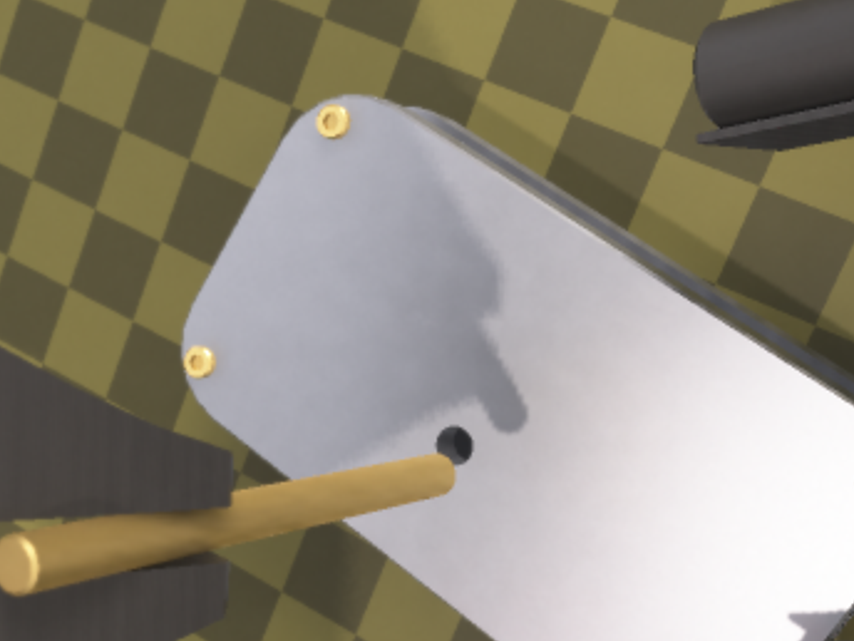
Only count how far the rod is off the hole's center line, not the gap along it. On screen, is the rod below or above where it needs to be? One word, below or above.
below
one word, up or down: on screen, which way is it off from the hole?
down
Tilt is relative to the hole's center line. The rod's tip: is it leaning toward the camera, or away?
toward
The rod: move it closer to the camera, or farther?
Farther
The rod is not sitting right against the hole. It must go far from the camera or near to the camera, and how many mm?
Far from the camera, by 6.6 mm.
